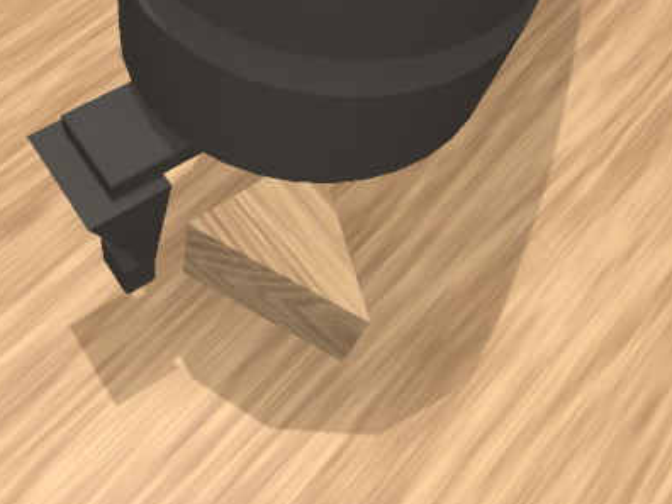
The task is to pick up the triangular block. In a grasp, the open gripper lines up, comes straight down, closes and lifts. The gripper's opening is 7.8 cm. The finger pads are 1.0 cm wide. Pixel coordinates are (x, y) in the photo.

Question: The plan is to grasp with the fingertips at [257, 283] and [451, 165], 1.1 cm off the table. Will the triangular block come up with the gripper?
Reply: No
